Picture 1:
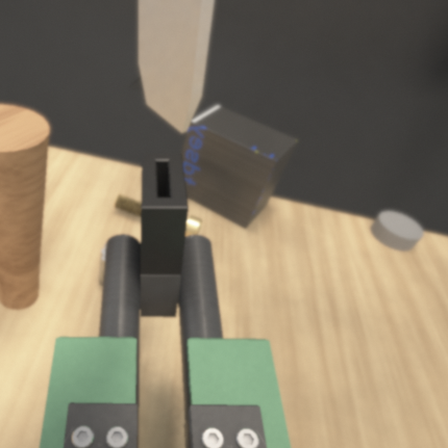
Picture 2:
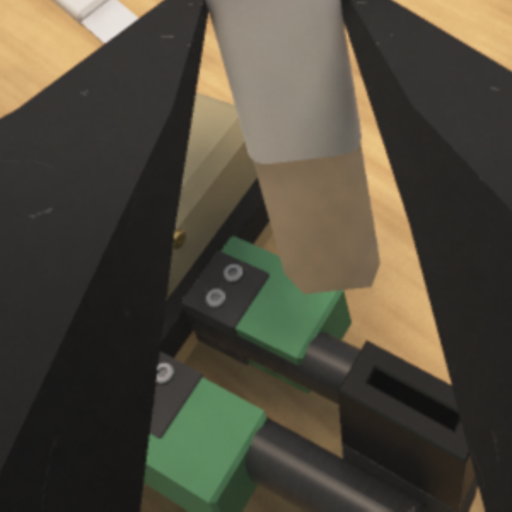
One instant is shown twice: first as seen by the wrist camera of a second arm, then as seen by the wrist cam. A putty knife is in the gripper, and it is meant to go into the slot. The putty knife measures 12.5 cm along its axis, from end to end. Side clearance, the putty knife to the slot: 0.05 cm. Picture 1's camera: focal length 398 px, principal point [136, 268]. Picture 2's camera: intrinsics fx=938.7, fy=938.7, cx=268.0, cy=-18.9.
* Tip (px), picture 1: [165, 117]
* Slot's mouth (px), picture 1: [163, 177]
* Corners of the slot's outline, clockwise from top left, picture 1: [156, 159], [168, 159], [170, 197], [157, 196]
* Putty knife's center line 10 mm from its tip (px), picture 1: [168, 67]
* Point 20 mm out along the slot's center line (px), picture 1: [166, 106]
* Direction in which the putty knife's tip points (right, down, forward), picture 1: [0.01, 0.62, 0.79]
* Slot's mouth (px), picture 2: [413, 397]
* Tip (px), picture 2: [337, 287]
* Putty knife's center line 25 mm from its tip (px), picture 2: [318, 204]
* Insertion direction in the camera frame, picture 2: [0.08, 0.74, 0.67]
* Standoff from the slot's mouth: 25.0 mm
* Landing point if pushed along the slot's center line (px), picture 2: [341, 352]
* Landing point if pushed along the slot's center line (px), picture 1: [160, 214]
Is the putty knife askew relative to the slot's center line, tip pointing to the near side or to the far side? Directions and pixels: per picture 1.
Far side
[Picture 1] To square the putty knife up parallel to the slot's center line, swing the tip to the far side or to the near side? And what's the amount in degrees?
6 deg to the near side
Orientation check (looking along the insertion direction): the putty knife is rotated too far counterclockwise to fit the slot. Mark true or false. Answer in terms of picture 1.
True
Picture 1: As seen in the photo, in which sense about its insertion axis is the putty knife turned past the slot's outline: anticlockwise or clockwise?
anticlockwise
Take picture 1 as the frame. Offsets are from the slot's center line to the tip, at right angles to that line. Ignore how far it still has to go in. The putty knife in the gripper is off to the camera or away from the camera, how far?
To the camera, 16.5 mm.
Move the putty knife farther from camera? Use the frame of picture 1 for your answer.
Yes
